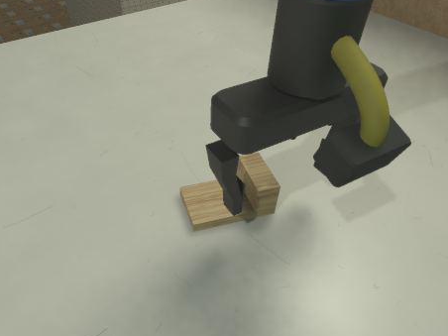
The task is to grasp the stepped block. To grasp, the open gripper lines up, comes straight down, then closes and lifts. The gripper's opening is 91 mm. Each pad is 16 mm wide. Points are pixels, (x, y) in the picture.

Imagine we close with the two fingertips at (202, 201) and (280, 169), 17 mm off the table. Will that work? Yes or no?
Yes
